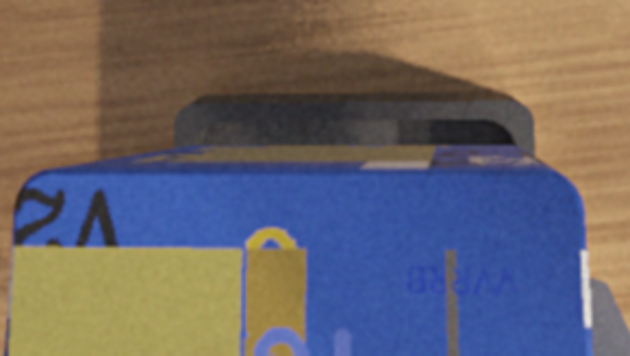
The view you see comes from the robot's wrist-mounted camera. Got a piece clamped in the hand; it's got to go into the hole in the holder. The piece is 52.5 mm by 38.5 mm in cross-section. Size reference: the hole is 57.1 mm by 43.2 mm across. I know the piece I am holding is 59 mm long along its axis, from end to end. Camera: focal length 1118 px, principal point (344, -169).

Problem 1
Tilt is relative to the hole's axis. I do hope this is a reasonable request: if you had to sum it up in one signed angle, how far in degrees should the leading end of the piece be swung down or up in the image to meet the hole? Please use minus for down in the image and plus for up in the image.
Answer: +5°
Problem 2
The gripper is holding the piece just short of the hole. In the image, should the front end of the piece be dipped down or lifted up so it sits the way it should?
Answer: up
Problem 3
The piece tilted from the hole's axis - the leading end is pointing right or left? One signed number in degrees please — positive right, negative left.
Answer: 5
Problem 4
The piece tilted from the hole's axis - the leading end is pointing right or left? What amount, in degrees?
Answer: right, 5°
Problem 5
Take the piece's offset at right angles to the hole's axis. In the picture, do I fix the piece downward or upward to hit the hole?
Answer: Fix it downward in the picture.
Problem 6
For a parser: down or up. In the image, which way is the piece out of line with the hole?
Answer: up
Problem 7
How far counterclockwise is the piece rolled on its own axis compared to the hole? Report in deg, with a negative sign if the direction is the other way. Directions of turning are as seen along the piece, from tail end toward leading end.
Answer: 0
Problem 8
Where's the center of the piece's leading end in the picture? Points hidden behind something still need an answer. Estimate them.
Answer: (351, 289)
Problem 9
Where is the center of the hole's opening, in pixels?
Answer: (354, 248)
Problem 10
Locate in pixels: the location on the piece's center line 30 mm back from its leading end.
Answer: (327, 332)
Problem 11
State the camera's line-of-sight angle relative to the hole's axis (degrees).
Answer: 12°
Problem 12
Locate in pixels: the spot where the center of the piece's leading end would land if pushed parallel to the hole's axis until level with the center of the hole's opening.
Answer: (352, 230)
